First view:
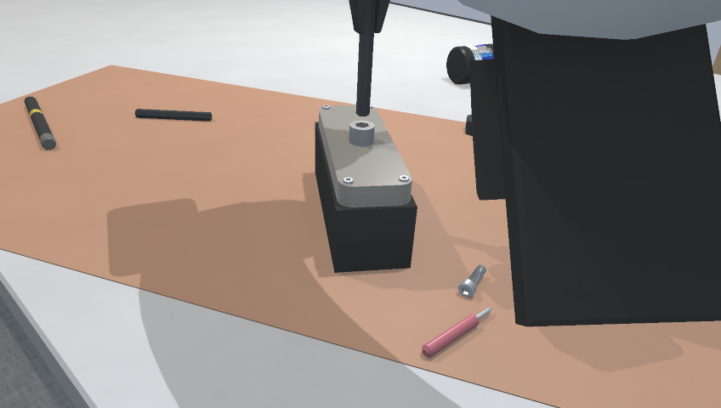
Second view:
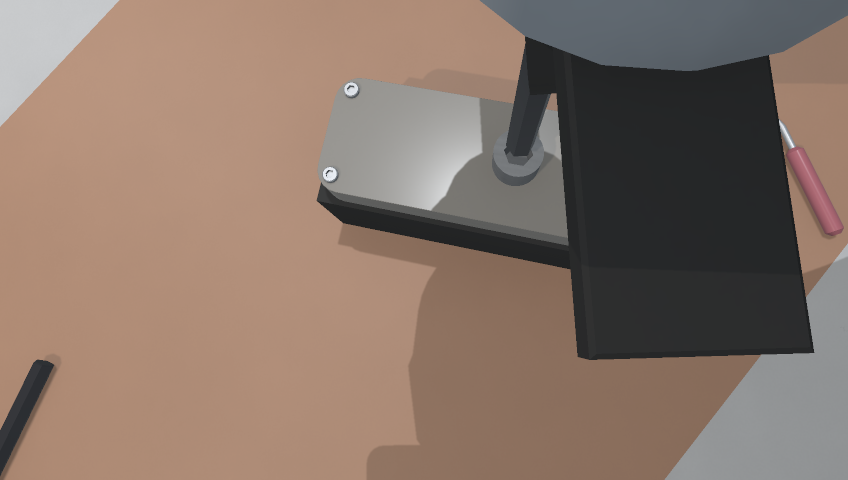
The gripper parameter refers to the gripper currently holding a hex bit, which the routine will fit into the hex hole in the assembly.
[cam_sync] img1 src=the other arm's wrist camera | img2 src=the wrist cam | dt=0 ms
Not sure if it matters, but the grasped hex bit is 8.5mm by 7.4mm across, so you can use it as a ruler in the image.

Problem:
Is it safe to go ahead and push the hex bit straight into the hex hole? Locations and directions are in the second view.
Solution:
Not yet. Twist the hex bit 14.4° clockwise, as seen from its top. Then slide it straight in.
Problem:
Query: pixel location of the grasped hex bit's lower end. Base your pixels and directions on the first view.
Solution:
(362, 114)
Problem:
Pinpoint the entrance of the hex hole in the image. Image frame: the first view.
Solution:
(362, 125)
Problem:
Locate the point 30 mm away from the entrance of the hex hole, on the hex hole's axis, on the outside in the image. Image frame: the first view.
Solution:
(364, 78)
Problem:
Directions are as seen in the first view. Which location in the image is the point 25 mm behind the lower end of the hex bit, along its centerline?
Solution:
(364, 75)
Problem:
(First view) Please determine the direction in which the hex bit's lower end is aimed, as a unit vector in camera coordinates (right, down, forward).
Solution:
[-0.05, 0.86, 0.51]
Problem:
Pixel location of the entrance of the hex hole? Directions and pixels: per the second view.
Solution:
(518, 152)
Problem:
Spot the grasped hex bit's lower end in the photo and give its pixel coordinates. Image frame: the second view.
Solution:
(519, 144)
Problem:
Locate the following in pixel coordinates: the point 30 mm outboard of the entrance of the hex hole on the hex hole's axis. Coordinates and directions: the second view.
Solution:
(528, 115)
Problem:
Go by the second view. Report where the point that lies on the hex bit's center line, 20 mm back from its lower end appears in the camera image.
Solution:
(526, 119)
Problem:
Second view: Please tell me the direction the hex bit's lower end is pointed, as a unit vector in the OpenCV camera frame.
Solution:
[0.08, 0.16, 0.98]
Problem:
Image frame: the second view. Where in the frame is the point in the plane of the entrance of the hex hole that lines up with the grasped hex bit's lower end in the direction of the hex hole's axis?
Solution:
(517, 152)
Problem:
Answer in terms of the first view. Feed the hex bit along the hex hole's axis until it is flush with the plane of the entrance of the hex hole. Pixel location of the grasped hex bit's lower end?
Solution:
(362, 124)
